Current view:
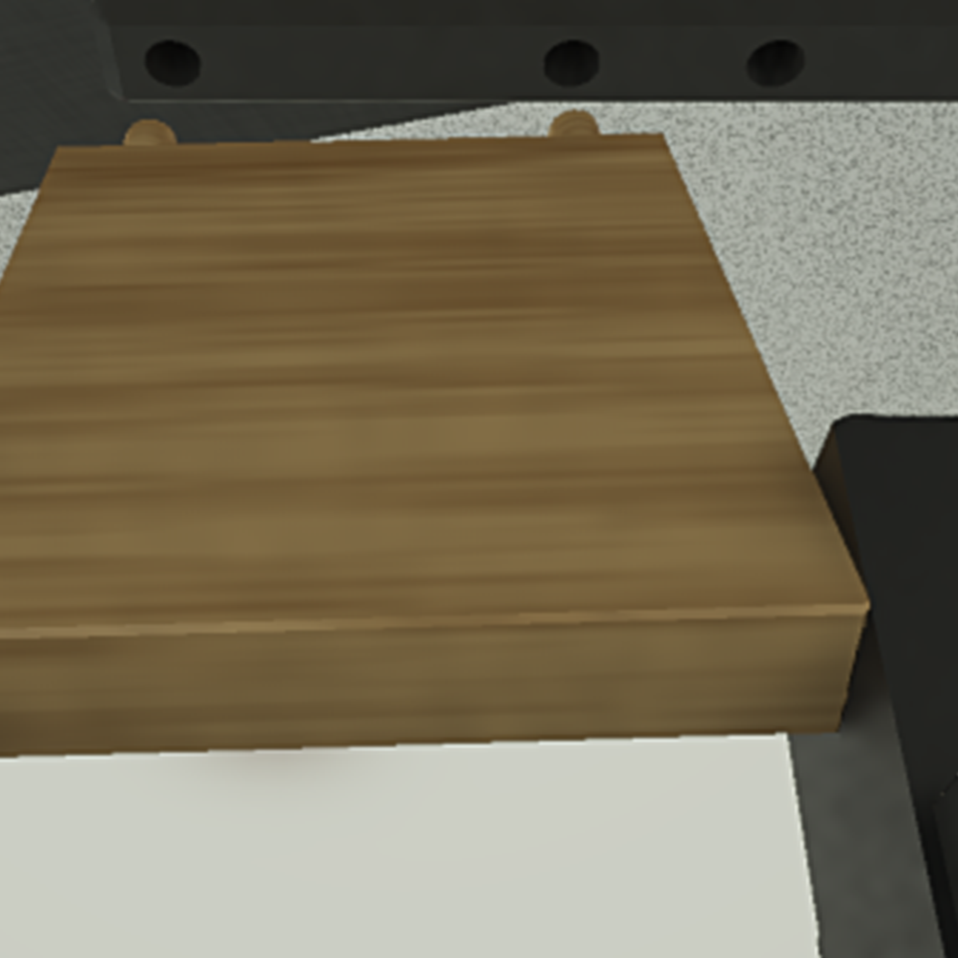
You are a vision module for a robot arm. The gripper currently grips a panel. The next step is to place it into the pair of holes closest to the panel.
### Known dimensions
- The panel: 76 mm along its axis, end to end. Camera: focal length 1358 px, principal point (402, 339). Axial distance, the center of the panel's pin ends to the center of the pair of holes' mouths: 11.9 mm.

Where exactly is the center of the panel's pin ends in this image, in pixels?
(362, 135)
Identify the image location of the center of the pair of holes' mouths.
(371, 63)
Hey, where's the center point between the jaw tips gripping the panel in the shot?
(368, 486)
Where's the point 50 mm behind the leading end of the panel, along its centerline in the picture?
(363, 420)
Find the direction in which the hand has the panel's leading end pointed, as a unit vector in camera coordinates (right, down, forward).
[-0.02, -0.55, 0.84]
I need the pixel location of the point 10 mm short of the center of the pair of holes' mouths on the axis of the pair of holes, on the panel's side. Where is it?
(368, 122)
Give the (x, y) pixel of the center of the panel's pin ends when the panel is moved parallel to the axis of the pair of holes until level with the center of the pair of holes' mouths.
(366, 64)
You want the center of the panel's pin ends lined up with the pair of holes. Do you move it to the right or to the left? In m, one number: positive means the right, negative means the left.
0.001
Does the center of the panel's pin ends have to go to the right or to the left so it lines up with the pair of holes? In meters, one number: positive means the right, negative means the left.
0.001
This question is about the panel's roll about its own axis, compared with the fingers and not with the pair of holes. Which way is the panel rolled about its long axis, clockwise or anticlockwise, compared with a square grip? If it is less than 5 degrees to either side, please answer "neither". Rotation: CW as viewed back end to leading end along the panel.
neither
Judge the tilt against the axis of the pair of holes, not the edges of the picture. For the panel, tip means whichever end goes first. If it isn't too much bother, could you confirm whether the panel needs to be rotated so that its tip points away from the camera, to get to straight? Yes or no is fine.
No
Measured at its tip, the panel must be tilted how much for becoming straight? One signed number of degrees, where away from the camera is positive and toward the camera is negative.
-16°
